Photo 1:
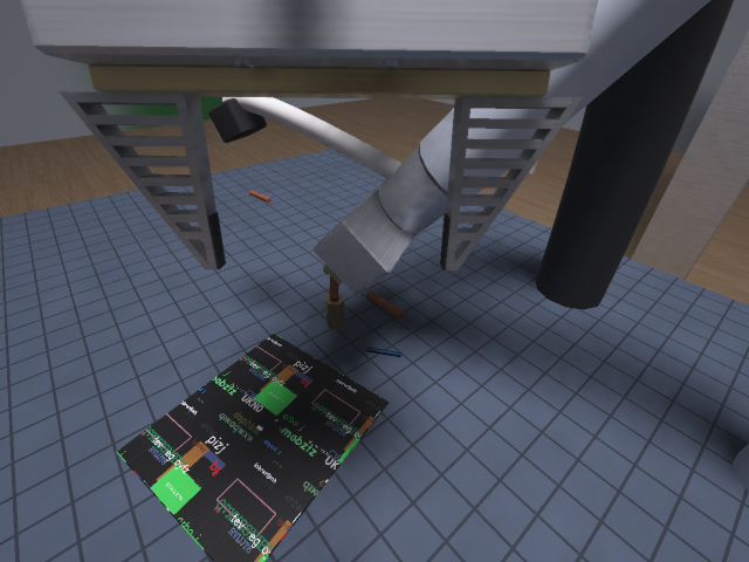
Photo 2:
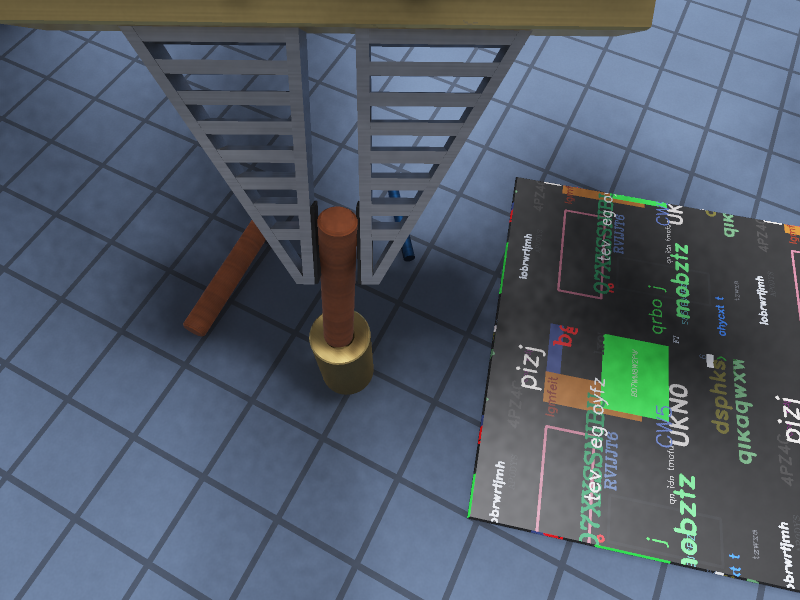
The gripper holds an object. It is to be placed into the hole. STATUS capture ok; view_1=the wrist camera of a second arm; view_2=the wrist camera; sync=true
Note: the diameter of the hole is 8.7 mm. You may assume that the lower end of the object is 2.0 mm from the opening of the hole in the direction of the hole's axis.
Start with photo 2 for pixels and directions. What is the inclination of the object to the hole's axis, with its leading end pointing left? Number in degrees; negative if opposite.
6
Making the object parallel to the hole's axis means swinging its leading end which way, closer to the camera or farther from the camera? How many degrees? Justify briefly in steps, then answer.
Leading end at [338, 335]
30 mm back along its center line: [338, 274]
If it were straight, that would be at [327, 288]
The difference has a component of 12.2 px farther from the camera
At about 3.73 px/mm, that's 12.2 / 3.73 = 3.3 mm
Its rear end leans asin(3.3 / 30) = 6° that way, so its leading end points closer to the camera
Answer: 6 deg farther
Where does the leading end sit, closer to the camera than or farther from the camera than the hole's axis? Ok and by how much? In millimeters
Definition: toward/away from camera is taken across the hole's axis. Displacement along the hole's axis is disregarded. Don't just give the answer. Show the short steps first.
Photo 2: leading end at [338, 335], hole at [339, 335]
Photo 1: leading end at [333, 296], hole at [334, 298]
Let g be the gap along the axis, d the offset away from photo 2's camera, and s the offset to the right in photo 2
s ≈ -0.4 mm
In photo 2 it looks -0.1 mm out along the axis: 0.38 g + 0.93 d = -0.1
In photo 1 it looks 2.0 mm out along the axis: 0.78 g - 0.16 d - 0.6 s = 2.0
Solving: g = 2.1 mm, d = -0.9 mm
Answer: 0.9 mm closer
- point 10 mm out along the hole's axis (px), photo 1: [334, 290]
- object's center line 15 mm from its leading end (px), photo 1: [334, 285]
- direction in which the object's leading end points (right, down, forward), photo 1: [-0.11, 0.73, 0.68]
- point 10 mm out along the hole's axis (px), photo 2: [336, 321]
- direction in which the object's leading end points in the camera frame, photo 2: [-0.09, 0.54, 0.83]
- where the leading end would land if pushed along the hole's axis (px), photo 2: [339, 338]
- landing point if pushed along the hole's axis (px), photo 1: [333, 298]
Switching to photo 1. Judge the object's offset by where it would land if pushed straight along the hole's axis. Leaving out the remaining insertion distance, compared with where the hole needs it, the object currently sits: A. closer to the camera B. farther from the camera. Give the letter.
B
